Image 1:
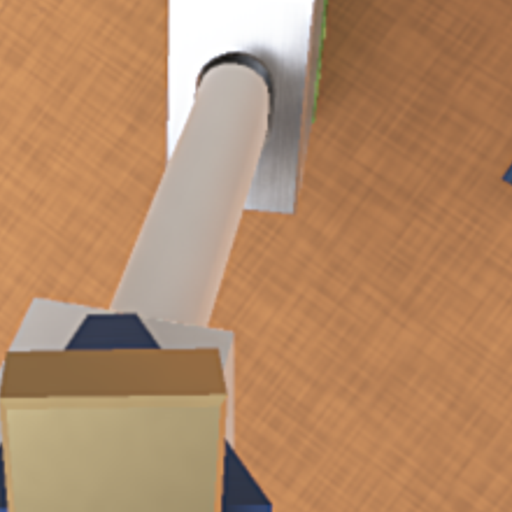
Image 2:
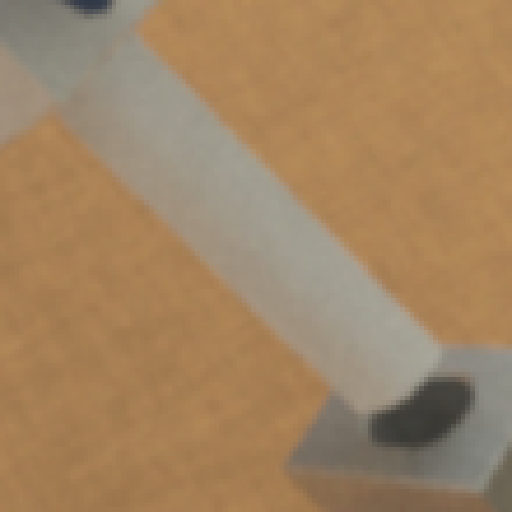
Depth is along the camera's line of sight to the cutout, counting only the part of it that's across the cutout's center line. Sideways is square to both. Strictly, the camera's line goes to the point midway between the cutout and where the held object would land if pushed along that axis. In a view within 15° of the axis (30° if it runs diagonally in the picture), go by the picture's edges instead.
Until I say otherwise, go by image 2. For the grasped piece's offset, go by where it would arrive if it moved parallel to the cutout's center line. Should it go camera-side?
No.

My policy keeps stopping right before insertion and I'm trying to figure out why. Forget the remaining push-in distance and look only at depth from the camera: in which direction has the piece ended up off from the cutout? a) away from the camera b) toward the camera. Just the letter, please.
b

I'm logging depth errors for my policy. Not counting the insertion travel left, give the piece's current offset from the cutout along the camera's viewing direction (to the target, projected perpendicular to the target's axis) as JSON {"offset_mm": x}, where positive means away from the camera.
{"offset_mm": -3}

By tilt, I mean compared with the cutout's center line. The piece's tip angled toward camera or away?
toward

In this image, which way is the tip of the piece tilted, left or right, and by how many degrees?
Right, 4 degrees

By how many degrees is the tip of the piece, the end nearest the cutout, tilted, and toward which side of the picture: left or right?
4° to the right
